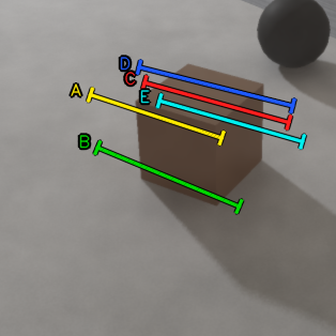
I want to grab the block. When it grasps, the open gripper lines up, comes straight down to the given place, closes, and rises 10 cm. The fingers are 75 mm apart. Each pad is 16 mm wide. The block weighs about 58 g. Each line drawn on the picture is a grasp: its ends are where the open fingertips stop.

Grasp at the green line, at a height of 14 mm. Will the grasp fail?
Yes
